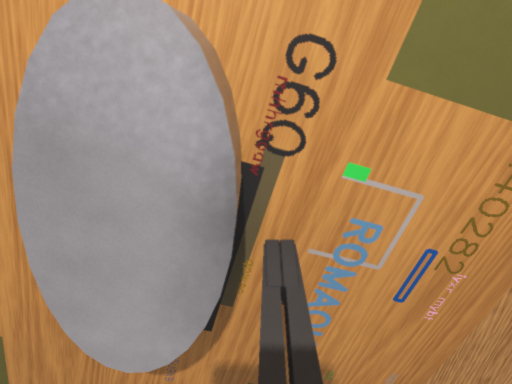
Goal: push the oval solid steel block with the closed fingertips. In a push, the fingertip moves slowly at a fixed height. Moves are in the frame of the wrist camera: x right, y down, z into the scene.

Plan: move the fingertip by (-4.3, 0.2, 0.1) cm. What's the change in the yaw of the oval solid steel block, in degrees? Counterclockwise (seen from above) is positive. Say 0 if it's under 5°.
-7

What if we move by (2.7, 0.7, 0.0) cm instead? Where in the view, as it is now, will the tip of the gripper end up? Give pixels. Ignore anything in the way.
(340, 264)

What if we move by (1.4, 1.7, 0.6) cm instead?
(308, 283)

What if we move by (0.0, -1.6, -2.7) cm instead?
(285, 218)
